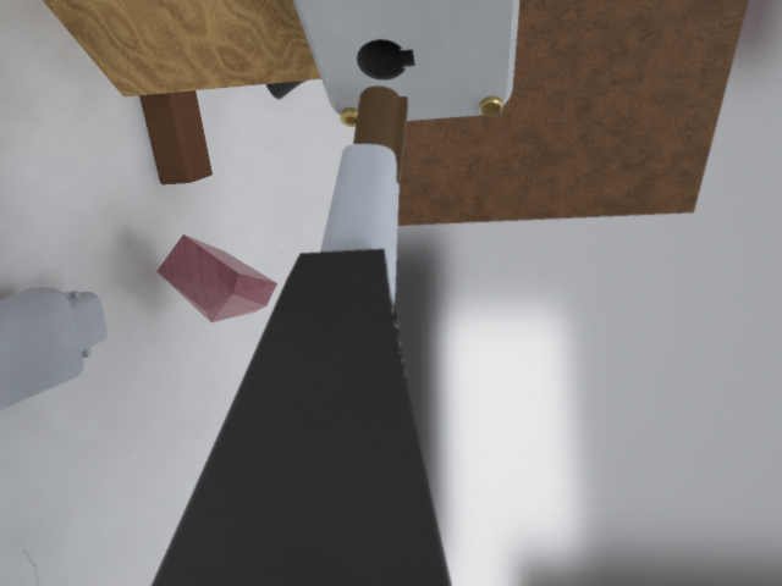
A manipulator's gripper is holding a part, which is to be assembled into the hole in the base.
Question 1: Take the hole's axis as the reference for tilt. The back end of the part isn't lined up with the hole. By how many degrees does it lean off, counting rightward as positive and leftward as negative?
-3°

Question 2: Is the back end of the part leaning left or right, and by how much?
Left, 3°

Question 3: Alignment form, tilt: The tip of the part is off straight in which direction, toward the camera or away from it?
The tip is off straight by 6° toward the camera.

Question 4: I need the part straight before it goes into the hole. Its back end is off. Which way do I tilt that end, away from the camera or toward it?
Toward the camera.

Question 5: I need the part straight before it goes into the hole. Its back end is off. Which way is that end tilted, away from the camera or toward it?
Away from the camera.

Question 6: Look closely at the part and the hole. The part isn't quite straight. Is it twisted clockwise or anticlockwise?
clockwise

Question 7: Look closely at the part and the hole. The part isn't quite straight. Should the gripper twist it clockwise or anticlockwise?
anticlockwise
